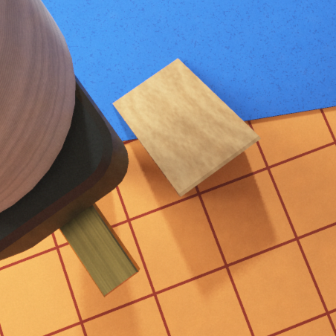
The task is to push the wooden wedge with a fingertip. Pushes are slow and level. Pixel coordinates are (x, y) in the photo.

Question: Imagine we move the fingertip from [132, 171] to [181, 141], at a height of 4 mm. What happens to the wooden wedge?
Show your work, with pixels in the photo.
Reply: In the photo, it goes mostly right.
The center of mass is at [189, 136].
The push's line passes through the center of mass.
Pushing right, through the center of mass, slides it with almost no turn.
Answer: It slides along with almost no turn.
